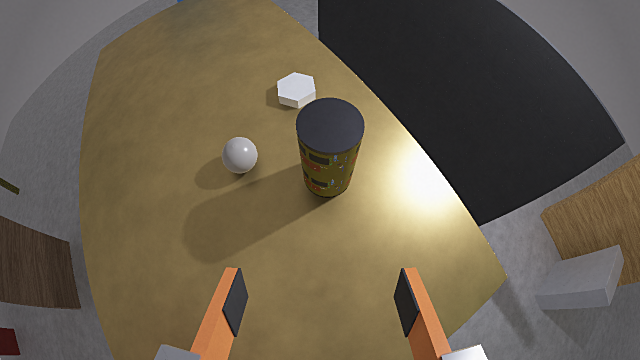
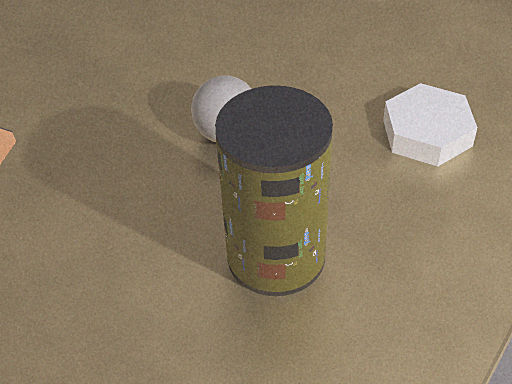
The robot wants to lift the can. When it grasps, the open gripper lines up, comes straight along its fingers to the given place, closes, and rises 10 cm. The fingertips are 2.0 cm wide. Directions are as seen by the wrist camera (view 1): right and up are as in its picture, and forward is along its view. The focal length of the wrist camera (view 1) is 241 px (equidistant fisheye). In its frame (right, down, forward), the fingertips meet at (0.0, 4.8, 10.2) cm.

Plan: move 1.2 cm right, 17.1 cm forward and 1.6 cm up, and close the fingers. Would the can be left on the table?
Yes

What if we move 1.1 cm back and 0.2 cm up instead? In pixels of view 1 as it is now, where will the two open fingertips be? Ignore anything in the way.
(237, 290) and (404, 290)

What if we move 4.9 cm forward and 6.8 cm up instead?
(265, 149) and (376, 149)

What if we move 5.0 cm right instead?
(352, 285) and (481, 270)

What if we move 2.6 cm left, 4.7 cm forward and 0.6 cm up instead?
(228, 242) and (335, 245)
